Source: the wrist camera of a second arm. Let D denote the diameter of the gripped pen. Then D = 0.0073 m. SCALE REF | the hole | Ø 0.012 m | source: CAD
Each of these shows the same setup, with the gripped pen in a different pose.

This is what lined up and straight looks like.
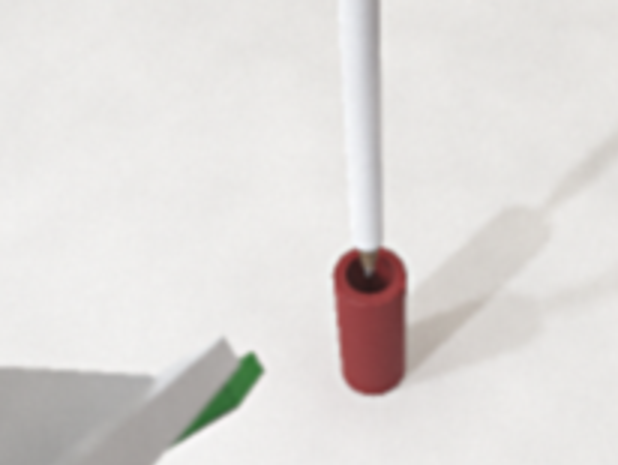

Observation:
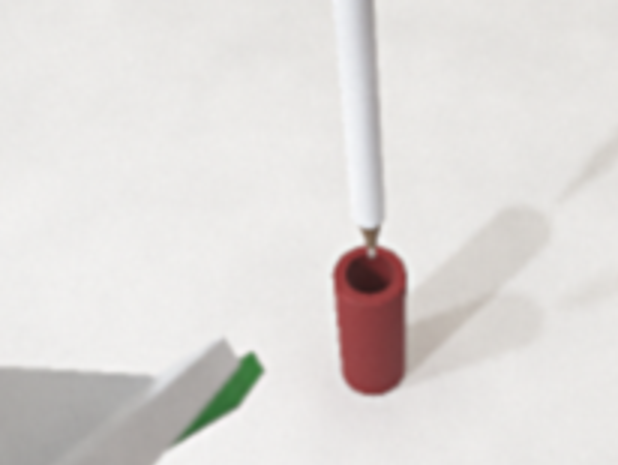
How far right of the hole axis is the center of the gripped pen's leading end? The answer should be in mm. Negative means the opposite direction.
1
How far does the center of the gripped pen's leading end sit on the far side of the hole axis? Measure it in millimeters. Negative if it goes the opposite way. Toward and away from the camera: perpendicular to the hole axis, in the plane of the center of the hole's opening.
-1

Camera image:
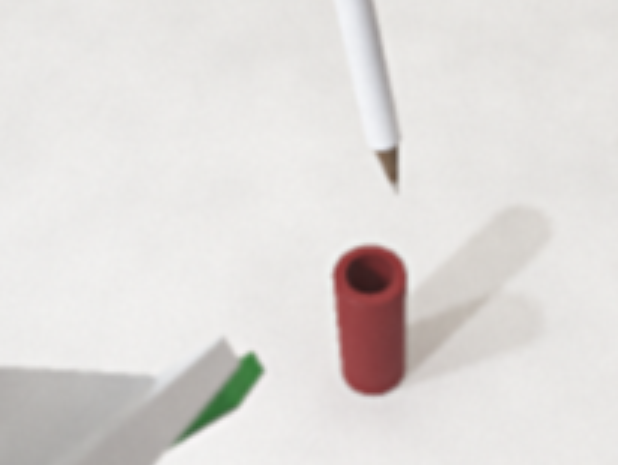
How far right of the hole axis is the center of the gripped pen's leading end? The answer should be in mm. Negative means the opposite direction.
6
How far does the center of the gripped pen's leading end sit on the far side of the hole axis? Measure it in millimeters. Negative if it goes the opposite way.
4

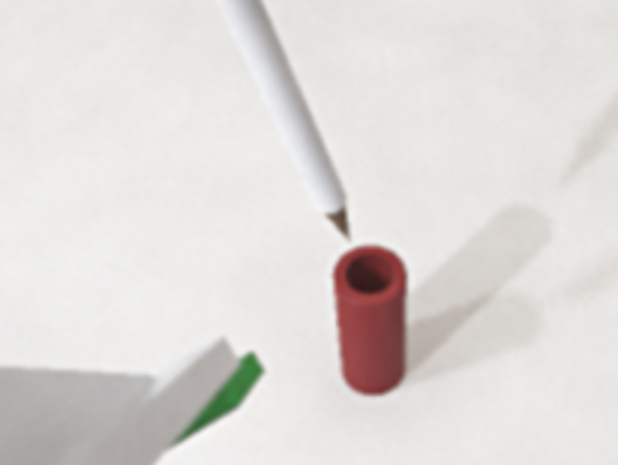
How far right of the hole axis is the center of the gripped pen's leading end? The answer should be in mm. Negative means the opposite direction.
-4
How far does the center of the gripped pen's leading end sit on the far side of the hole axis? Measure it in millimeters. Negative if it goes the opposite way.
-2

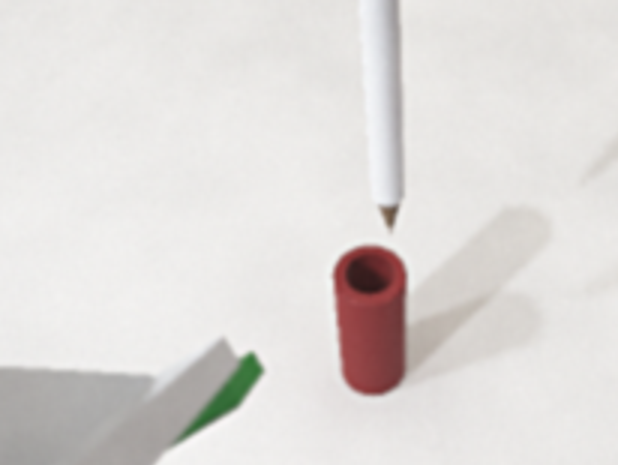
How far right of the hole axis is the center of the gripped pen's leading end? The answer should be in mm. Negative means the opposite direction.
5
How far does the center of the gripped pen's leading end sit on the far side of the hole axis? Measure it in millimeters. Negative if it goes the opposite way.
2
